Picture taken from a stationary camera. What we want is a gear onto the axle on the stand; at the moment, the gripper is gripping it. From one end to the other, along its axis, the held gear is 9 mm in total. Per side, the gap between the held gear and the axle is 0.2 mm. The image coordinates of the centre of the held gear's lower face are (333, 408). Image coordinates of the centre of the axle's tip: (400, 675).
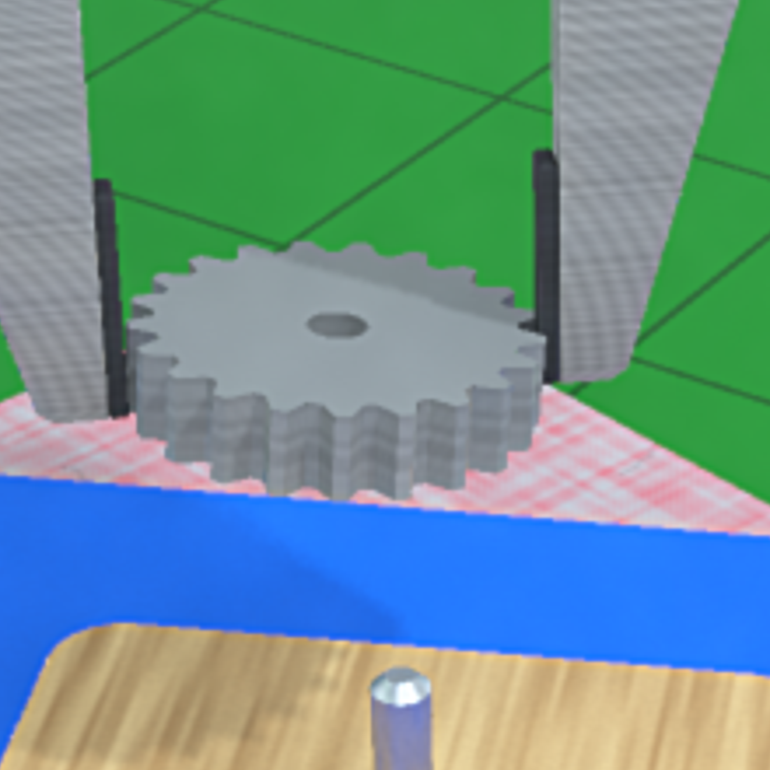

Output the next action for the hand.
Swing the gear's upper end 4° left and 5° closer to the camera, pivoting on its lower end. Shift the gear 5 mm right and 40 mm closer to the camera. Then slide it straight on.
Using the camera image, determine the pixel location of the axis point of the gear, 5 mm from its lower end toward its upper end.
(335, 362)
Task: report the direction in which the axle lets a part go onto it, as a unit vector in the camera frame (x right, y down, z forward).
[-0.04, 0.83, 0.56]
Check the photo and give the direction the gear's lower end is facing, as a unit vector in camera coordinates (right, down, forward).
[-0.10, 0.87, 0.48]
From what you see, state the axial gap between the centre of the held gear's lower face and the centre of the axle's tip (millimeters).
5 mm
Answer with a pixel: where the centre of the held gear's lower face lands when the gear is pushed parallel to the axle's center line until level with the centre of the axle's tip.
(335, 449)
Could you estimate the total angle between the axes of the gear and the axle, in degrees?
6°
